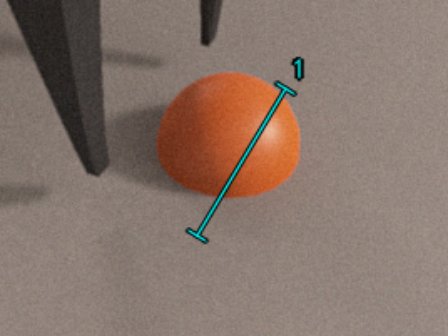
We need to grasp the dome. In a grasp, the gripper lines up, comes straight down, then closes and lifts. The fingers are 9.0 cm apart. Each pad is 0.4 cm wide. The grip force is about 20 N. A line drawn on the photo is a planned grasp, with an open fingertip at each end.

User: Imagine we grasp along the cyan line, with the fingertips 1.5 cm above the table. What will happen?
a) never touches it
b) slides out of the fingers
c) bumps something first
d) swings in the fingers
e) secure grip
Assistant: b
